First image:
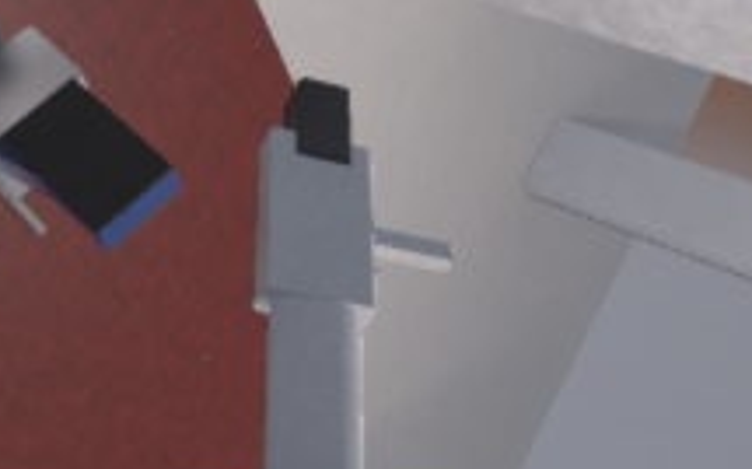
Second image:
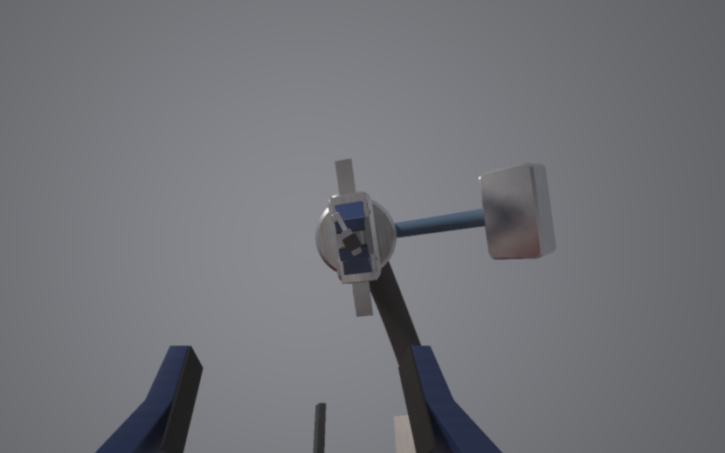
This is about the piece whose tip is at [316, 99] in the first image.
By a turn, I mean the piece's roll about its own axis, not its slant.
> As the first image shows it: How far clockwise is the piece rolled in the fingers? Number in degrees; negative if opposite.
20.1

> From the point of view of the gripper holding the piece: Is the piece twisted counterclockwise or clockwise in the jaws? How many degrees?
Clockwise, 20.1°

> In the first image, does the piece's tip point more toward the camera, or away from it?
Away
